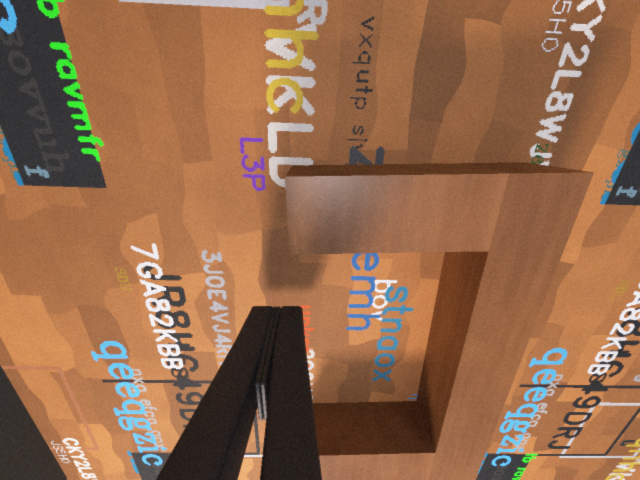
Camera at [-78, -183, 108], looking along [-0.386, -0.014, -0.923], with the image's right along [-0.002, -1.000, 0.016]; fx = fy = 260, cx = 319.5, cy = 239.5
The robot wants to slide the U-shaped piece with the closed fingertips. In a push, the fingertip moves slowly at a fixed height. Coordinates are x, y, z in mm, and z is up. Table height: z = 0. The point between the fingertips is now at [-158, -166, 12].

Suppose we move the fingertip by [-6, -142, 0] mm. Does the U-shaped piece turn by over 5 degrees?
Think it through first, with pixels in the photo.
The push goes from [277, 321] to [581, 327].
In the photo, it goes mostly right.
The center of mass is at [425, 347].
The push's line passes above the center of mass.
Pushing right, above the center of mass, turns it clockwise.
Answer: Yes

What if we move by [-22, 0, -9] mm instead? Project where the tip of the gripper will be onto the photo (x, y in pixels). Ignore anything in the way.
[282, 344]

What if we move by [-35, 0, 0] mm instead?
[282, 377]

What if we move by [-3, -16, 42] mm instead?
[312, 419]
